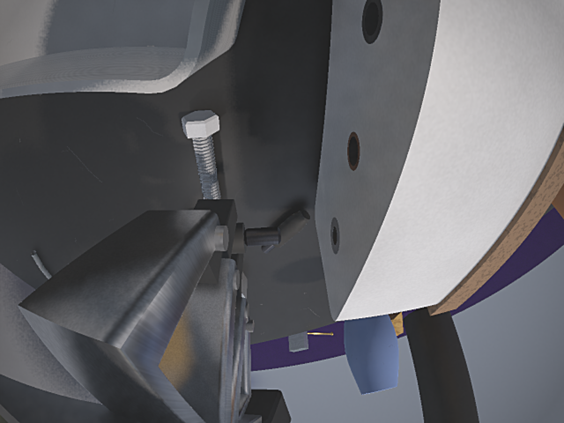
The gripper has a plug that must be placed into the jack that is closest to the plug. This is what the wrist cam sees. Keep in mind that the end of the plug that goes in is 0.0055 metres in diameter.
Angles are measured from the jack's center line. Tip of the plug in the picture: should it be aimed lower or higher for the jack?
lower

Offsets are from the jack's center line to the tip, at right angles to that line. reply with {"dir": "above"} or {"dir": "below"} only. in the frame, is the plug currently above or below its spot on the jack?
{"dir": "above"}
